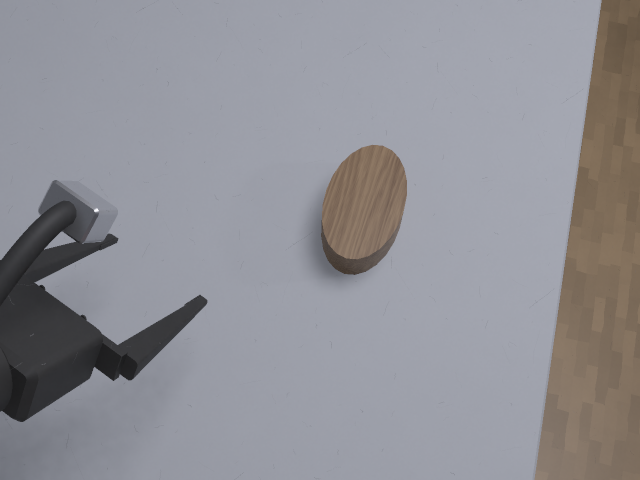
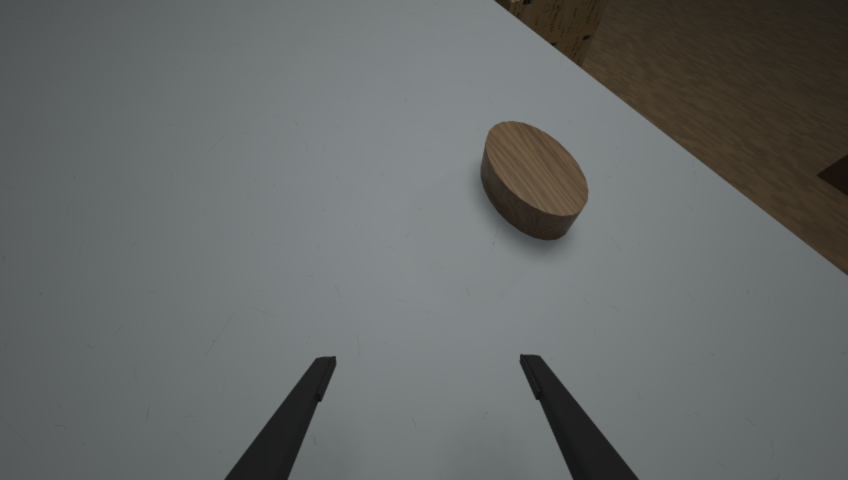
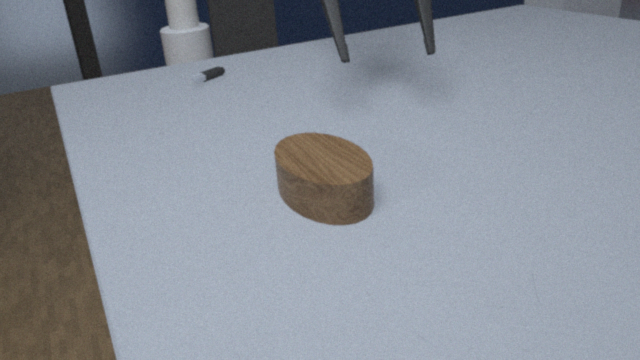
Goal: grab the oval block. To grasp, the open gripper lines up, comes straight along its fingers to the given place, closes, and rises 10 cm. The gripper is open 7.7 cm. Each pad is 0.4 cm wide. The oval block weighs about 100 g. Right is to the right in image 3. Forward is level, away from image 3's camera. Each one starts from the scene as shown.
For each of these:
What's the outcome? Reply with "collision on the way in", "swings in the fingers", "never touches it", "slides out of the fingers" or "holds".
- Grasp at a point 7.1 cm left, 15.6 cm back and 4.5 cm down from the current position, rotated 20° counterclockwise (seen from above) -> holds
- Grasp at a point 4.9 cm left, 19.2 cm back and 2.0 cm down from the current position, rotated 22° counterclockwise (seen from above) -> never touches it
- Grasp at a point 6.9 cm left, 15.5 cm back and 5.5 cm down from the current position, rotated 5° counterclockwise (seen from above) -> holds
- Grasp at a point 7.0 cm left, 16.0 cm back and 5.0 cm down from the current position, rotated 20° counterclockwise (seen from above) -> holds
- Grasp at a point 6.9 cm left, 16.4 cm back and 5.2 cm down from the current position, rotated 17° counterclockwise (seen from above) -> holds
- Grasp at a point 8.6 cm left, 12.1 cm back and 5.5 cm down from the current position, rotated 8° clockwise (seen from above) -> slides out of the fingers
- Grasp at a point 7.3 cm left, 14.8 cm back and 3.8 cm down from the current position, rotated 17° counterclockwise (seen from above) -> holds
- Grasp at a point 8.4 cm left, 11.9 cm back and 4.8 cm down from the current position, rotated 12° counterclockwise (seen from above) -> slides out of the fingers
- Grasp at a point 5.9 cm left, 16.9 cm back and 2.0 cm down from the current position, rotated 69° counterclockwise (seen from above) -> never touches it
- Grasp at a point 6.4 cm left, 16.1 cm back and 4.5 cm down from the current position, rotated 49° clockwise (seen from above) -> collision on the way in
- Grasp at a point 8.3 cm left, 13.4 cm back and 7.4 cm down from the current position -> collision on the way in
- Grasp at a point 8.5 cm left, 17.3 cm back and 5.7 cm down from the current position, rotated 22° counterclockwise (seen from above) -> collision on the way in
